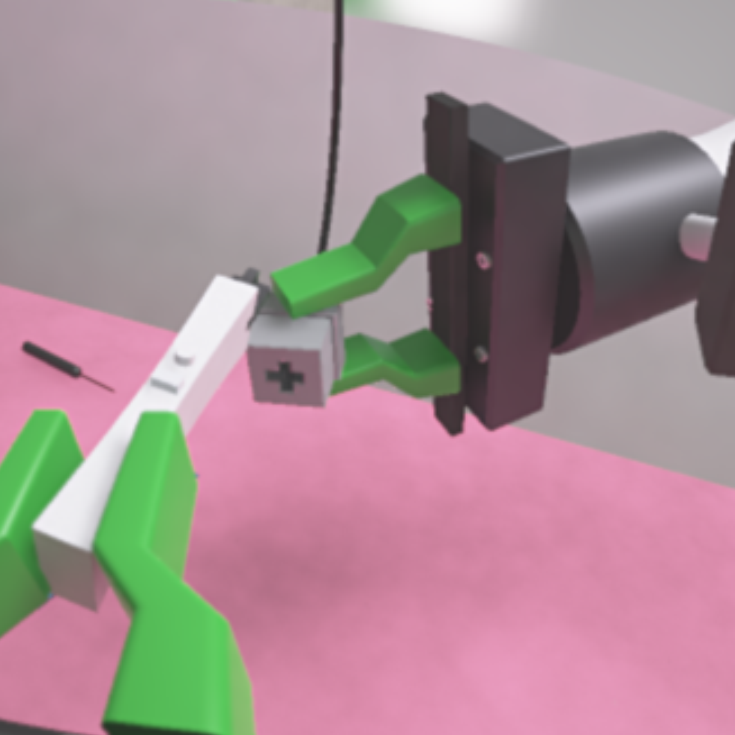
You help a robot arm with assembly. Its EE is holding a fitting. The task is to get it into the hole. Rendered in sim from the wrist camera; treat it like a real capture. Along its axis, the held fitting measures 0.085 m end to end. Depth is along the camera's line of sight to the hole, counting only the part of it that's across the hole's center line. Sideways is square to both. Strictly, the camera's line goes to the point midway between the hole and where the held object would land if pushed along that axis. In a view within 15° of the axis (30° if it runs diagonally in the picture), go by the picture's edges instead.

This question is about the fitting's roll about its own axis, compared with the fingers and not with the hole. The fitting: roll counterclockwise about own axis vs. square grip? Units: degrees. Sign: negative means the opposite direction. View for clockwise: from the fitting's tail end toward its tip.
-16
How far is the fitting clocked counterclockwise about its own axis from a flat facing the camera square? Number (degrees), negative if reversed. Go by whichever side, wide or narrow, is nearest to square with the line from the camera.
+21
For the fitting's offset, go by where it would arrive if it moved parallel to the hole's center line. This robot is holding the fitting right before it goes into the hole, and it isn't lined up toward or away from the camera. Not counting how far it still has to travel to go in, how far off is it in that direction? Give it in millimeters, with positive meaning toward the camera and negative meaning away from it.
+28.6 mm
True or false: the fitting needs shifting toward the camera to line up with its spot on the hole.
False
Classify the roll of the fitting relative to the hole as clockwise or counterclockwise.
clockwise
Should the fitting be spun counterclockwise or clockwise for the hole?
Counterclockwise
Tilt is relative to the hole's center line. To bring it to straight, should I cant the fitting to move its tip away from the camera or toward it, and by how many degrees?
Tip toward the camera, 2°
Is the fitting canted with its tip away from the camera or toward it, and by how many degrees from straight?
Tip away from the camera, 2°
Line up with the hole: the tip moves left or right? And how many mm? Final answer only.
right, 16.7 mm
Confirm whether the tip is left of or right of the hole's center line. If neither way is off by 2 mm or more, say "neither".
left
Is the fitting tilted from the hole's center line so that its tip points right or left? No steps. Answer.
right
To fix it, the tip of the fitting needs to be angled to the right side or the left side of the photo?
It needs to be angled to the left side.
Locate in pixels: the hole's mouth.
(285, 377)
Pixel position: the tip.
(251, 285)
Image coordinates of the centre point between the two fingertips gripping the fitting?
(115, 450)
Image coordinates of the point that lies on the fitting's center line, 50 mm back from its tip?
(160, 420)
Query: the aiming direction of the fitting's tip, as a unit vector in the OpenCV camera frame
[0.18, -0.60, 0.78]
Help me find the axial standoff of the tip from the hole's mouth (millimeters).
6.7 mm
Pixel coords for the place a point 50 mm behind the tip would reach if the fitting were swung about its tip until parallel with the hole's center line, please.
(177, 436)
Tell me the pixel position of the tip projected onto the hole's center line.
(279, 394)
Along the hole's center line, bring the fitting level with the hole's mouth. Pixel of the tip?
(259, 270)
